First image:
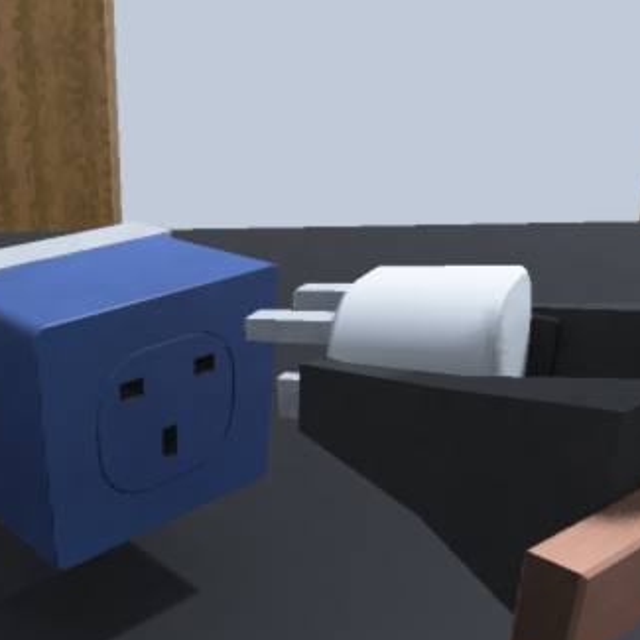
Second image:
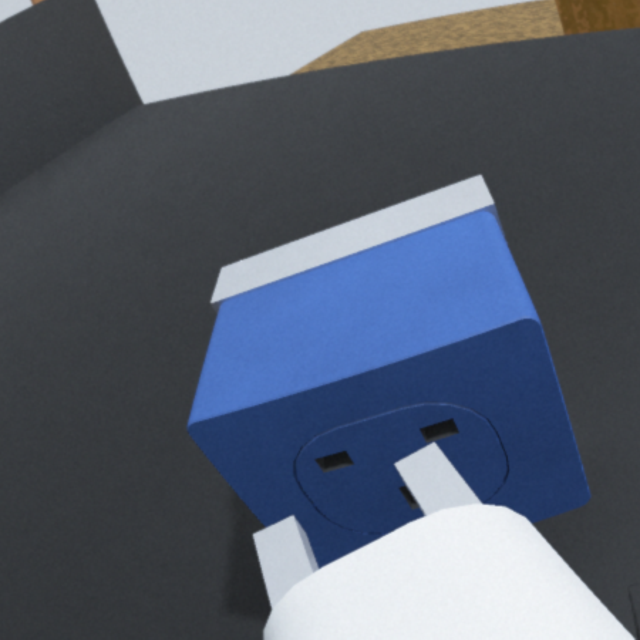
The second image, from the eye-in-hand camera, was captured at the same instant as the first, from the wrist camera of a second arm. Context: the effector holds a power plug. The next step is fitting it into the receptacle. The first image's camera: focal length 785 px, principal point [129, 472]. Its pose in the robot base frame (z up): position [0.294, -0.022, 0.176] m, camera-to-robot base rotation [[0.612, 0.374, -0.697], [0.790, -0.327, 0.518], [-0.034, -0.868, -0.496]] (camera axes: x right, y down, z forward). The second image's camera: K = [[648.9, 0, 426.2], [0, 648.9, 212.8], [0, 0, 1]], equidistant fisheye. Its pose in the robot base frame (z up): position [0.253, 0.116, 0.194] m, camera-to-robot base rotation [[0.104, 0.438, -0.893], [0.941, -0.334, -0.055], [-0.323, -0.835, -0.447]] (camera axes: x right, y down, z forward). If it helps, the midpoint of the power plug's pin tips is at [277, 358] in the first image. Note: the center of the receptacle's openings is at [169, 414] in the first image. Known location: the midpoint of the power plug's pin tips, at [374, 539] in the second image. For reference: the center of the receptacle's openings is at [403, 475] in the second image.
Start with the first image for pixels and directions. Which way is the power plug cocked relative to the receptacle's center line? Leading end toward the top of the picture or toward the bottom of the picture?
Down
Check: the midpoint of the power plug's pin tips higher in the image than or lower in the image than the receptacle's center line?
Higher
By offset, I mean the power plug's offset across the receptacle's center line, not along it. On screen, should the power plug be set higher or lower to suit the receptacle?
lower
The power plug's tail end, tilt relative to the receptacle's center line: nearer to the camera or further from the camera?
Further
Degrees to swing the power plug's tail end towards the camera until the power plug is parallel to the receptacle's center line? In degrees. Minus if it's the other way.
13
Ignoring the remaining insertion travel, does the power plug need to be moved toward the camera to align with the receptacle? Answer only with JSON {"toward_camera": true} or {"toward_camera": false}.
{"toward_camera": false}
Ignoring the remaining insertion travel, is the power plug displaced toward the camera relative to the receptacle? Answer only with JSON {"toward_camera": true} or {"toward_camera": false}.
{"toward_camera": true}
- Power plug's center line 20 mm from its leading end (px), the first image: [379, 364]
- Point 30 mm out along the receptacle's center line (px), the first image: [261, 459]
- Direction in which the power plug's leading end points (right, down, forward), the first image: [-0.83, -0.14, 0.55]
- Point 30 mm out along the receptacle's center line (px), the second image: [416, 600]
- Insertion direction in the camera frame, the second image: [-0.10, -0.44, 0.89]
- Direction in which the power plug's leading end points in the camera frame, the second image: [-0.36, -0.20, 0.91]
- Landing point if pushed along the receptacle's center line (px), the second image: [367, 399]
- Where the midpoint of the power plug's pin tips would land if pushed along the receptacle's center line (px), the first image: [173, 319]
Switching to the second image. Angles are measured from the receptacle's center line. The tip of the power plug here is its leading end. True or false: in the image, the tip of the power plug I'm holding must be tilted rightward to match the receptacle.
True
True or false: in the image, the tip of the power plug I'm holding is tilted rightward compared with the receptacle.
False
